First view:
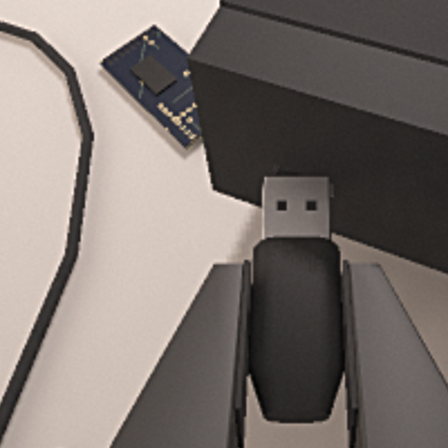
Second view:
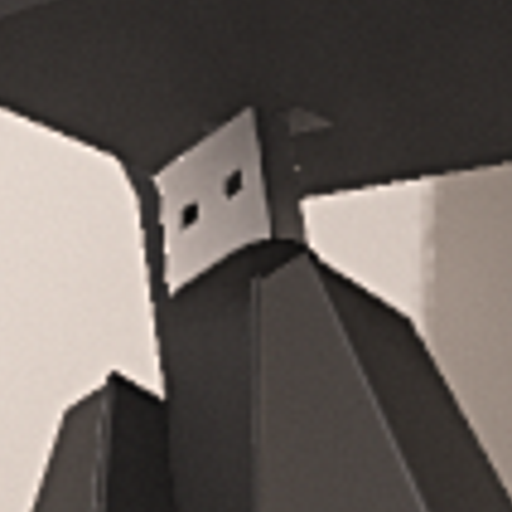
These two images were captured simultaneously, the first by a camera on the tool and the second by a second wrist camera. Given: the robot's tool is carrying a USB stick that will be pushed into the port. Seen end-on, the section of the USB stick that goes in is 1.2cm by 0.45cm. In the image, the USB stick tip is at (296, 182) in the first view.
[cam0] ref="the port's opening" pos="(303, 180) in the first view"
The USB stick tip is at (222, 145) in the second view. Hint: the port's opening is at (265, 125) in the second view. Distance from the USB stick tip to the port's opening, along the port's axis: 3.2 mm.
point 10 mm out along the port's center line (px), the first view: (284, 228)
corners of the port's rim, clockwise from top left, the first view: (273, 163), (334, 183), (334, 198), (274, 177)
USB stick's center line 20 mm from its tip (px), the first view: (296, 296)
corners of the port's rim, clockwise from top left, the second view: (199, 126), (293, 105), (334, 124), (240, 145)
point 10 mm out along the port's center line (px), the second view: (249, 246)
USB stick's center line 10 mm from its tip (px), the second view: (236, 258)
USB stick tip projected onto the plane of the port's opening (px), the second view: (228, 108)
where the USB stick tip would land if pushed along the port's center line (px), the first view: (302, 167)
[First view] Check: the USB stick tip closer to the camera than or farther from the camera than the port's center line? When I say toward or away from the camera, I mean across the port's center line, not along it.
closer
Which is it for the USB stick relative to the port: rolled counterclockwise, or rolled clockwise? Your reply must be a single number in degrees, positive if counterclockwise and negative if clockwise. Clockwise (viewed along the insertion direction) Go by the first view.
-3
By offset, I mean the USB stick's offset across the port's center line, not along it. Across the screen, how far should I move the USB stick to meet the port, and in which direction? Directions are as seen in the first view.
1.1 mm to the right
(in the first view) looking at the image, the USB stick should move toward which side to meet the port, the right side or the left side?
the right side
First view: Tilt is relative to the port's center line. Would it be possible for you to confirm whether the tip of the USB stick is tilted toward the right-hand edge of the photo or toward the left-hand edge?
It is tilted toward the left-hand edge.
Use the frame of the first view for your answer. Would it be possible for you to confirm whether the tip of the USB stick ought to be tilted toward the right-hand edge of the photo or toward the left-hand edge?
It ought to be tilted toward the right-hand edge.
